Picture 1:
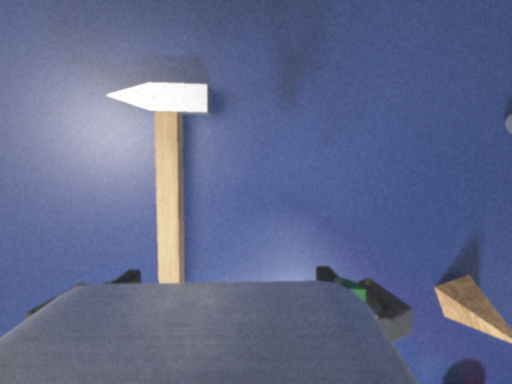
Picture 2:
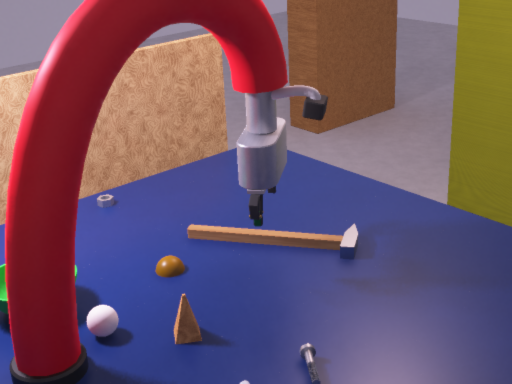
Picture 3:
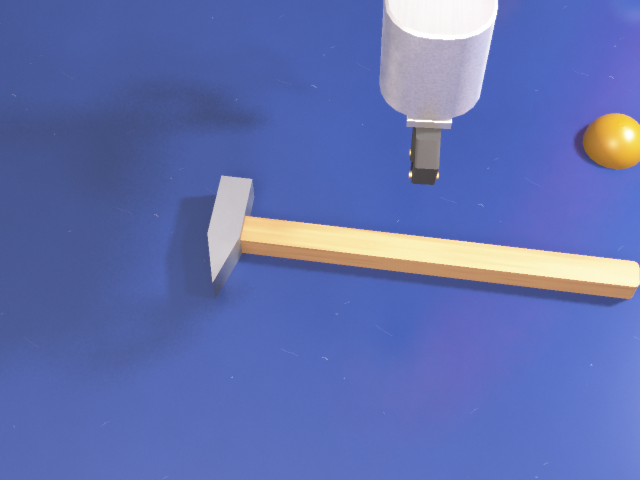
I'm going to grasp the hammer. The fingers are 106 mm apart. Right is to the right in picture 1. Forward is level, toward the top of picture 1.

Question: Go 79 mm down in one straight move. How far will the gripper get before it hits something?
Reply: About 75 mm
